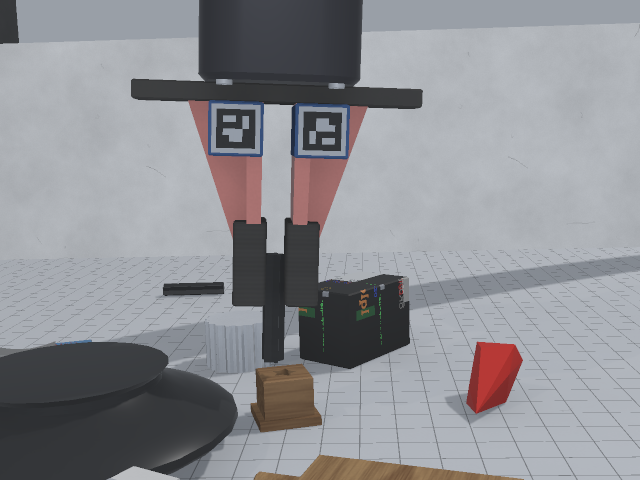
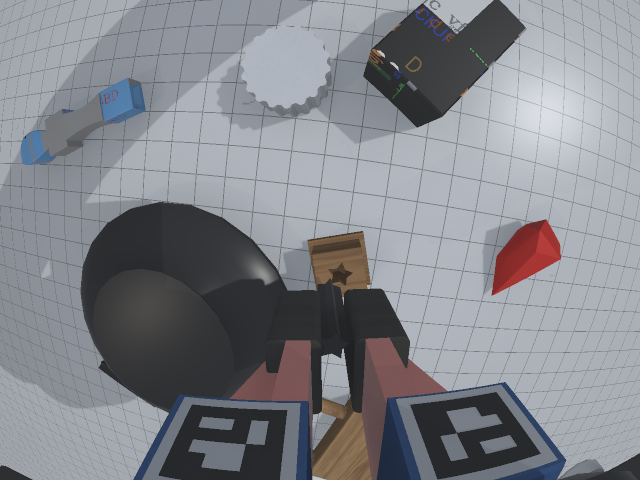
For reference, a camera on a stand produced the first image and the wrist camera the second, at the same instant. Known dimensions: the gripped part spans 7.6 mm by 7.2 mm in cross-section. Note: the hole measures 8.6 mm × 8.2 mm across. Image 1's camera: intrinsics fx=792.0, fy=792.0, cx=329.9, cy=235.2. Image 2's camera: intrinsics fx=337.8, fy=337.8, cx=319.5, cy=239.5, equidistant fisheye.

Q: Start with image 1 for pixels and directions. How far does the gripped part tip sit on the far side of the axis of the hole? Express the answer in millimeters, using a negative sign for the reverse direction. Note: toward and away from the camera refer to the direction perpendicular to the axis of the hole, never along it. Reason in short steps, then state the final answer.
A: Image 1: leading end at [272, 360], hole at [283, 372]
Image 2: leading end at [328, 289], hole at [340, 274]
Let g be the gap along the axis, d the offset away from image 1's camera, and s the offset to the right in image 1
s ≈ -3.8 mm
In image 1 it looks 4.1 mm out along the axis: 0.95 g + 0.3 d = 4.1
In image 2 it looks 4.5 mm out along the axis: 0.32 g - 0.95 d + 0.05 s = 4.5
Solving: g = 5.3 mm, d = -3.1 mm
So: -3.1
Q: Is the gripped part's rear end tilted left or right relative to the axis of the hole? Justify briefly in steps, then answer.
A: Leading end at [272, 360]
30 mm back along its center line: [274, 273]
If it were straight, that would be at [268, 273]
The difference has a component of 5.1 px right
At about 2.99 px/mm, that's 5.1 / 2.99 = 1.7 mm
Its rear end leans asin(1.7 / 30) = 3° that way, so its leading end points left
So: right
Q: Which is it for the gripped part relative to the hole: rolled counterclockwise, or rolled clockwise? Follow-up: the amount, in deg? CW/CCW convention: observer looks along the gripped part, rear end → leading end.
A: clockwise, 1 degree
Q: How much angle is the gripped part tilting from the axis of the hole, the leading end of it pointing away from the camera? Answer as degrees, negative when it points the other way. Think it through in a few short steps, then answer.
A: Leading end at [272, 360]
30 mm back along its center line: [274, 273]
If it were straight, that would be at [268, 273]
The difference has a component of 0.2 px farther from the camera
At about 0.54 px/mm, that's 0.2 / 0.54 = 0.4 mm
Its rear end leans asin(0.4 / 30) = 1° that way, so its leading end points closer to the camera
So: -1
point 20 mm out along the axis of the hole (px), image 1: [281, 315]
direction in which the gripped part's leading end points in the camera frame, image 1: [-0.03, 0.99, 0.12]
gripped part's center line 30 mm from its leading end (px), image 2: [332, 332]
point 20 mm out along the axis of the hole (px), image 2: [340, 297]
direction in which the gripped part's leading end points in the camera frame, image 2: [-0.01, -0.21, 0.98]
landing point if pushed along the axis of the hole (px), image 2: [328, 283]
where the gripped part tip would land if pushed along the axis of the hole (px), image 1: [272, 375]
